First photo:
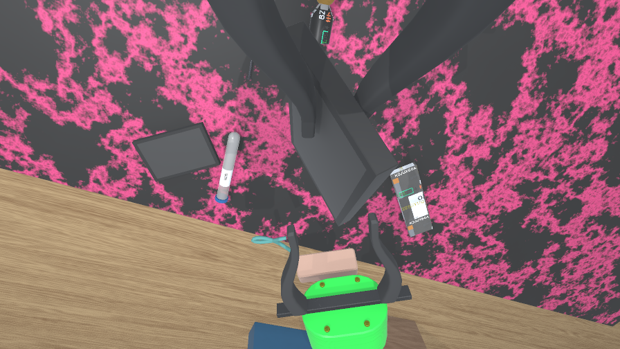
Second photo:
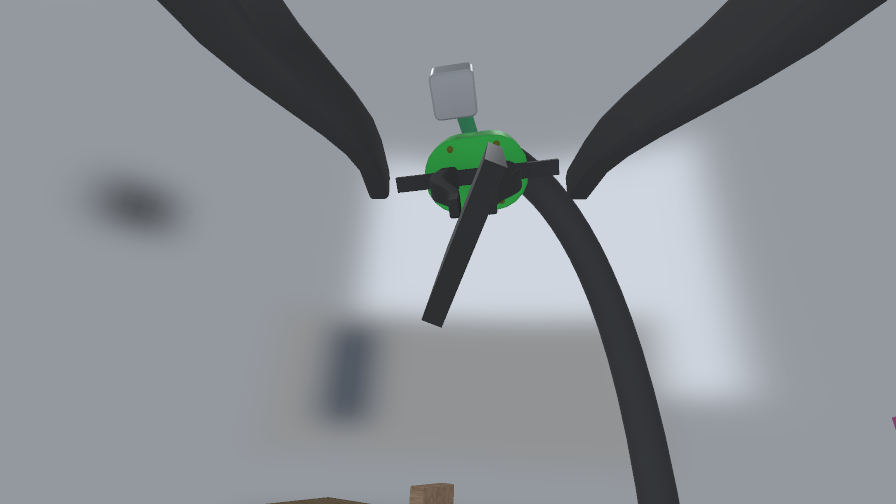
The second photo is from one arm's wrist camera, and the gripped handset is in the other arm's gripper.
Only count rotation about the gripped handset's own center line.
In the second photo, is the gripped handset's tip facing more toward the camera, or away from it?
toward

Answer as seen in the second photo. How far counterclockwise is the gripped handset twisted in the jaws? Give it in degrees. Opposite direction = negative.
-28

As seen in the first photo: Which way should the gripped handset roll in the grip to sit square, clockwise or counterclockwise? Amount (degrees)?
28° clockwise

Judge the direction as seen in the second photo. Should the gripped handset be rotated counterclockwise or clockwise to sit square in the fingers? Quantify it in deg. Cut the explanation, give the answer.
28° counterclockwise

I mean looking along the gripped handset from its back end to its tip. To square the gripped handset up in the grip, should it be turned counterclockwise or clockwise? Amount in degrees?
28° clockwise
